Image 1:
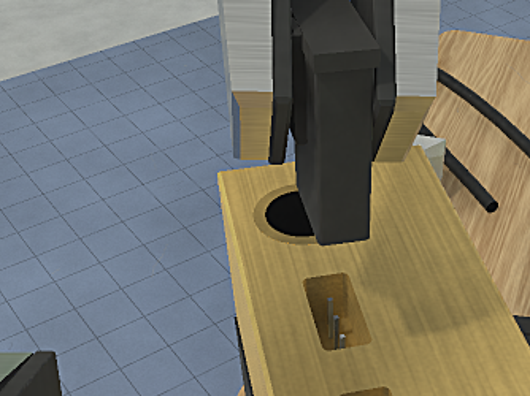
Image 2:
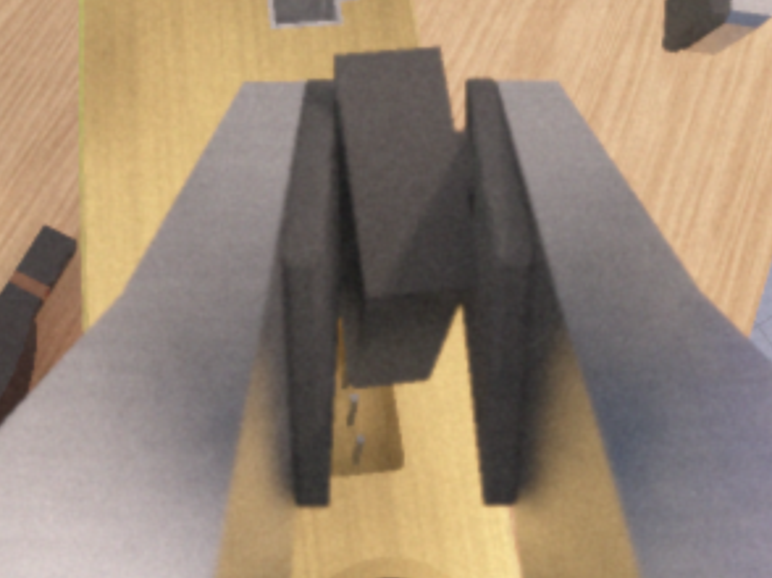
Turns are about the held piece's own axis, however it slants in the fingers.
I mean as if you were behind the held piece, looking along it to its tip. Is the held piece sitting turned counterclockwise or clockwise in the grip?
counterclockwise
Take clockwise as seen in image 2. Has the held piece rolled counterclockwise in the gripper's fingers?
yes
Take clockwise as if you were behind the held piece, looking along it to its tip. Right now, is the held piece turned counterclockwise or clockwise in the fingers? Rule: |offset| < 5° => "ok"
counterclockwise
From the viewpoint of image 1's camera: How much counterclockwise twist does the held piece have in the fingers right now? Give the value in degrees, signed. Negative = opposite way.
8
